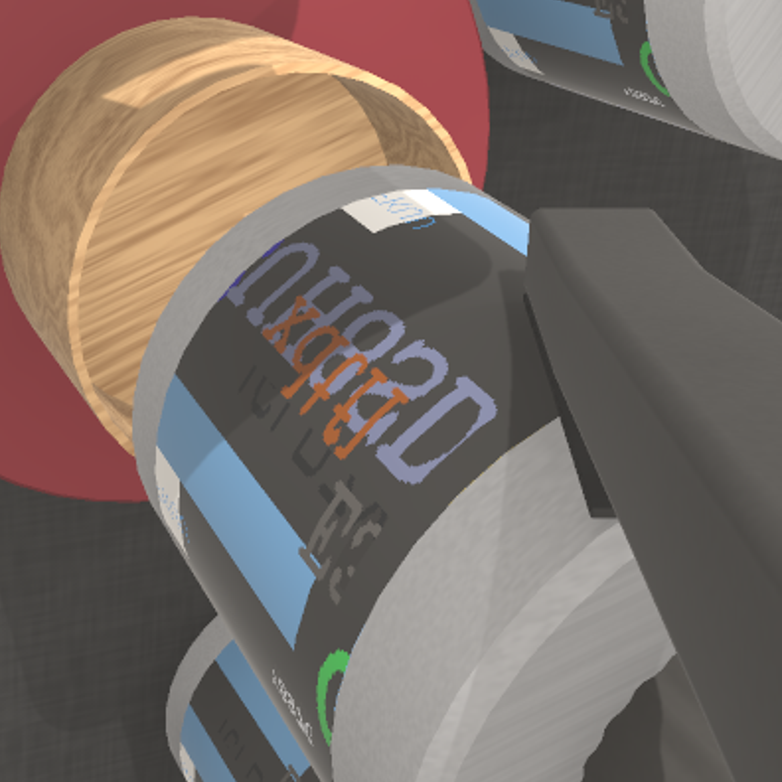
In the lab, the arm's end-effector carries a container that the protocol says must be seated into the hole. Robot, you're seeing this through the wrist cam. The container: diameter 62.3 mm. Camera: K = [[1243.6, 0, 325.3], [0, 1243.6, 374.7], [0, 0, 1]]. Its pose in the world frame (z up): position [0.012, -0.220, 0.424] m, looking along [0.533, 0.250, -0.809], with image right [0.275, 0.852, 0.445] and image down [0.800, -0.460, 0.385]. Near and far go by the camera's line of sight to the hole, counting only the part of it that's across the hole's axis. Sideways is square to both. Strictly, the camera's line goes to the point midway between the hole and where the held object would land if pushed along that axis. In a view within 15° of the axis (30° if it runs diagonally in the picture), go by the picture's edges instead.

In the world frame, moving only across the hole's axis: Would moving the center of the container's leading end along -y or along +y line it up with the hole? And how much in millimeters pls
+y, 2.5 mm

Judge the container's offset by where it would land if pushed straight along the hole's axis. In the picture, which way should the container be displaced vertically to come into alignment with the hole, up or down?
Up

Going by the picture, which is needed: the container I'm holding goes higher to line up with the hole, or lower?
higher

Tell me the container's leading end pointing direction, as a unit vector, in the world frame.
[-0.06, 0.03, -1.00]

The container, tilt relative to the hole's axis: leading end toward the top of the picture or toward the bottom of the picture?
Up

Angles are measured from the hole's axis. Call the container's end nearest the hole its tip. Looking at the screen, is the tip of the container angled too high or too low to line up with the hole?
Too high

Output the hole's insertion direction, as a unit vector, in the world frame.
[0.00, 0.00, -1.00]

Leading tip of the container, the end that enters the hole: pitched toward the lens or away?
Toward the lens

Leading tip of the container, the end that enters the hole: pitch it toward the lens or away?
Away

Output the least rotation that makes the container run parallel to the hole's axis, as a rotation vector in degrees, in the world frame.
[-2, -4, 0]

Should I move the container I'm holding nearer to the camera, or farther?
I should move it nearer.

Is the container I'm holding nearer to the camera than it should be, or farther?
It's farther than it should be.

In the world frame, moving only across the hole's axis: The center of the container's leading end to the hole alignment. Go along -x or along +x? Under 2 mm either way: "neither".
-x

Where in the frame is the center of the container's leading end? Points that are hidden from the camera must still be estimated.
(346, 380)

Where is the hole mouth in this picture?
(290, 291)

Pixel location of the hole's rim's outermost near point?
(132, 161)

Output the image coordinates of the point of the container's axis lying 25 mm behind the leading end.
(439, 473)

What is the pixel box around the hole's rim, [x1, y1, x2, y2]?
[77, 72, 472, 484]

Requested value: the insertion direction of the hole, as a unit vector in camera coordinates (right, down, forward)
[-0.45, -0.38, 0.81]

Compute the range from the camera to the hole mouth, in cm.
18.4 cm

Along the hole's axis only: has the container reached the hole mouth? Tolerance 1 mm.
No

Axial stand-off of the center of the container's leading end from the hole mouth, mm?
20.0 mm

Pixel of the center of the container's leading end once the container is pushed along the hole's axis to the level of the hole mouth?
(285, 328)

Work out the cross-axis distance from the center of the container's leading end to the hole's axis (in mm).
5.8 mm
